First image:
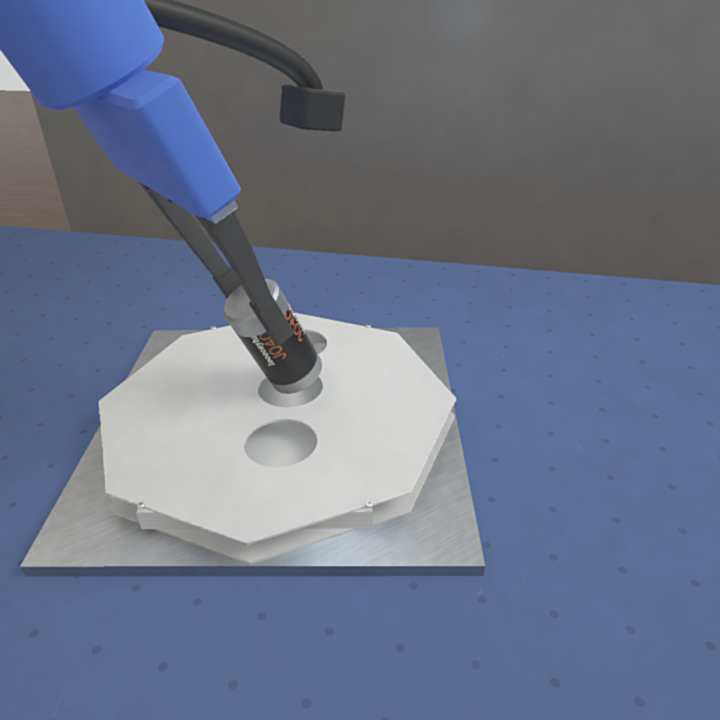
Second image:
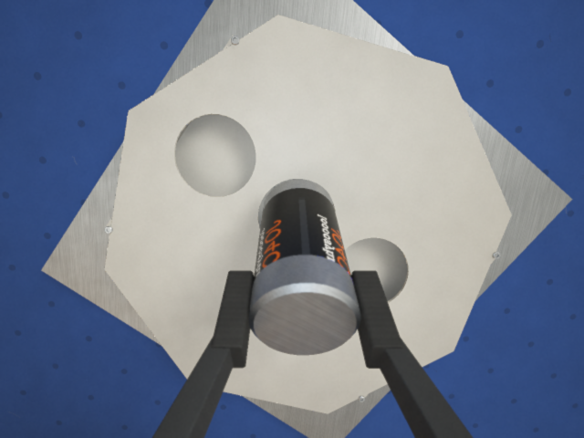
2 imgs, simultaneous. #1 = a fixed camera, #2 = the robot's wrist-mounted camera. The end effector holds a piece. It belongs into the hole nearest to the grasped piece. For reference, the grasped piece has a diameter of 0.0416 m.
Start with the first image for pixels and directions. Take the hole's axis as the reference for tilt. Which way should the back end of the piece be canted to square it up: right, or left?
It should be canted right.

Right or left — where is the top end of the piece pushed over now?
It is pushed over to the left.

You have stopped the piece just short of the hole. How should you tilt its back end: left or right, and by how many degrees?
Right, 20°

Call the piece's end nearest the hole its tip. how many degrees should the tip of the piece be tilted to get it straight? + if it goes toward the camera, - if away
+10°

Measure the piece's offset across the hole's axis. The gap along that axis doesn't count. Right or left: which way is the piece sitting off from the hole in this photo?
right

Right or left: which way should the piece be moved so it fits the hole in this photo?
left

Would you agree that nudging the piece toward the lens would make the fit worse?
No

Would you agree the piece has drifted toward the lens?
No

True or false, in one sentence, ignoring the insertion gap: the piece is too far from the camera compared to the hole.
True, it is too far from the camera.
